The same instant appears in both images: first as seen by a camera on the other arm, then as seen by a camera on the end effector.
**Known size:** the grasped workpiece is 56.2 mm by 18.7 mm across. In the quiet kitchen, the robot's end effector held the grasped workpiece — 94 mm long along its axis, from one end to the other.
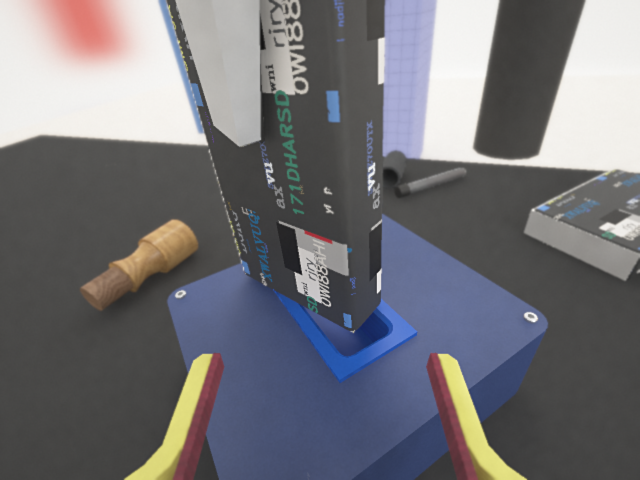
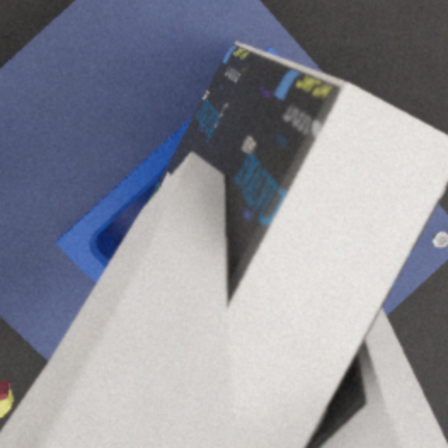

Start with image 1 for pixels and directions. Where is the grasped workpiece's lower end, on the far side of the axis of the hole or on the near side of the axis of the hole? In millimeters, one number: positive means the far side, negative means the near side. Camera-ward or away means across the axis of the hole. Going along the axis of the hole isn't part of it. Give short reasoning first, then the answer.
Image 1: leading end at [307, 287], hole at [324, 291]
Image 2: leading end at [211, 164], hole at [207, 190]
Let g be the gap along the axis, d the offset away from image 1's camera, and s the offset to the right in image 1
s ≈ -5.9 mm
In image 1 it looks 2.4 mm out along the axis: 0.72 g + 0.69 d + 0.02 s = 2.4
In image 2 it looks 3.0 mm across the axis (right is positive): 1.0 d - 0.01 s = 3.0
Solving: g = 0.7 mm, d = 2.9 mm
Answer: +2.9
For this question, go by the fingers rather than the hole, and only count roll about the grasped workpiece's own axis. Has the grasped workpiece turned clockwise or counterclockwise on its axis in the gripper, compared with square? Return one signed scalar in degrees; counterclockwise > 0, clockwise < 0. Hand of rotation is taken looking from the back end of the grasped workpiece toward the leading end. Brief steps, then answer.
Across its leading end, its midline runs from [293, 300] to [321, 275]
Square in the fingers, that would run from [290, 298] to [324, 277]
So it's rolled about 10° counterclockwise
Answer: +10
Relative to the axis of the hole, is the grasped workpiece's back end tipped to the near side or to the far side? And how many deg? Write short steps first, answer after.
Leading end at [307, 287]
50 mm back along its center line: [288, 163]
If it were straight, that would be at [289, 164]
The difference has a component of 1.3 px to the far side
At about 1.25 px/mm, that's 1.3 / 1.25 = 1.0 mm
Its back end leans asin(1.0 / 50) = 1° that way, so its leading end points to the near side
Answer: 1° to the far side
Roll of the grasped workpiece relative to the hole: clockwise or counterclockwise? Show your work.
Across its leading end, its midline runs from [293, 300] to [321, 275]
Matched to the hole, that would run from [288, 296] to [326, 278]
So it's rolled about 20° counterclockwise
Answer: Counterclockwise
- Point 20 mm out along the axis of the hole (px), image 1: [319, 249]
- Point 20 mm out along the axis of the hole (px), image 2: [214, 213]
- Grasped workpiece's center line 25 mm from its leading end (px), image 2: [224, 189]
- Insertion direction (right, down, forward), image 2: [-0.13, -0.13, 0.98]
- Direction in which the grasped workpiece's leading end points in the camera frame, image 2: [-0.15, -0.12, 0.98]
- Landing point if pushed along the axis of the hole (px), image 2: [211, 163]
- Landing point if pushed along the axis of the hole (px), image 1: [308, 288]
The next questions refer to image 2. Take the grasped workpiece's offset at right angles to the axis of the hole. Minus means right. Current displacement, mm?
-1.0 mm
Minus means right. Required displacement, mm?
1.0 mm
